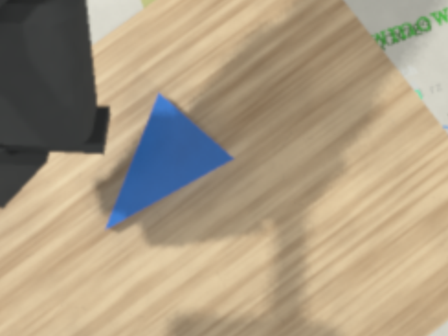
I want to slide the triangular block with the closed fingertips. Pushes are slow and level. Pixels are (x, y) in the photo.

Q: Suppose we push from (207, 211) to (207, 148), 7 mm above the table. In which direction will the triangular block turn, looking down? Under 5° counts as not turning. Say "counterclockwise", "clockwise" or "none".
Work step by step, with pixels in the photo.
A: In the photo, it goes mostly up.
The center of mass is at (166, 160).
The push's line passes right of the center of mass.
Pushing up, right of the center of mass, turns it counterclockwise.
Answer: counterclockwise
